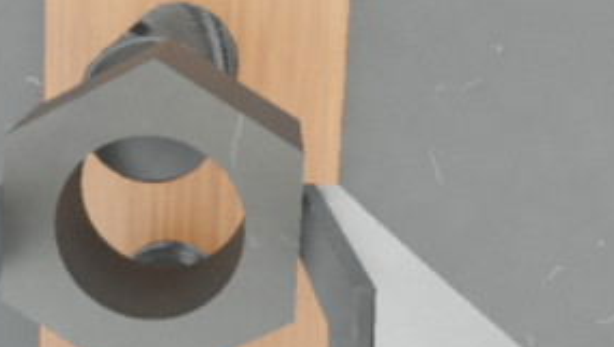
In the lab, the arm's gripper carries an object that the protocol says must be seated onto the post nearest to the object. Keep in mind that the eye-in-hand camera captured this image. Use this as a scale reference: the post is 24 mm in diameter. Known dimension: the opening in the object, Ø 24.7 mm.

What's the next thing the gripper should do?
Move the object 3 mm left and 10 mm up in the image. Then push it straight on.
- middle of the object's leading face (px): (164, 186)
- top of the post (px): (150, 111)
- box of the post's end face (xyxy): [80, 41, 221, 180]
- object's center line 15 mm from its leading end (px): (153, 216)
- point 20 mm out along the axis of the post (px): (132, 141)
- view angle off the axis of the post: 13.4 deg
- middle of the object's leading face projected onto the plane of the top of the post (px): (169, 173)
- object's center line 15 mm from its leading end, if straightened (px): (152, 216)
